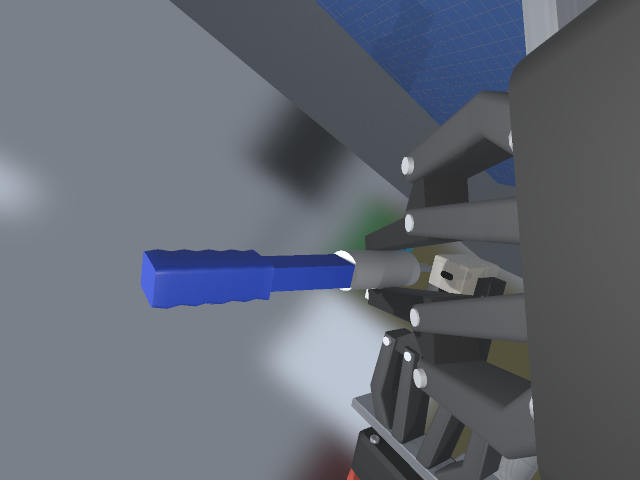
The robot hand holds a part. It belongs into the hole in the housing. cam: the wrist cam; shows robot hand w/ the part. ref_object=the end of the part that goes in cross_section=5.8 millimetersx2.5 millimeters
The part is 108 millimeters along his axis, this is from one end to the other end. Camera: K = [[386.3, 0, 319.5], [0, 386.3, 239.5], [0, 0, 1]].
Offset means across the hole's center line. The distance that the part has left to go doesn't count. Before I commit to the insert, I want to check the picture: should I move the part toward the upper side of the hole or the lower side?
Move it toward the lower side in the picture.
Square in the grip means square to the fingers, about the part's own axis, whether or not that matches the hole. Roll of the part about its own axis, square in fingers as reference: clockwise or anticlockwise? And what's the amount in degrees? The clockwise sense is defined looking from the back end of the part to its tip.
22.6 degrees clockwise
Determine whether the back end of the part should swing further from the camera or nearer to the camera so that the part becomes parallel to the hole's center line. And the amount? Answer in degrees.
0.0 degrees
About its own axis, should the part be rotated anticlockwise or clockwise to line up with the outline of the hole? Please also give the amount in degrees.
0.9 degrees anticlockwise
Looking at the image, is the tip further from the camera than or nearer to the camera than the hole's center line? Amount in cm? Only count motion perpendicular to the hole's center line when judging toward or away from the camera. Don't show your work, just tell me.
0.28 cm further
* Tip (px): x=426, y=267
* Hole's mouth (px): x=446, y=275
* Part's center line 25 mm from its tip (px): x=383, y=268
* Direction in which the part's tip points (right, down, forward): [0.81, 0.02, 0.58]
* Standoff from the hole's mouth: 0.90 cm
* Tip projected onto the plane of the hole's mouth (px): x=440, y=266
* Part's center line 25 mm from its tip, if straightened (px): x=383, y=268
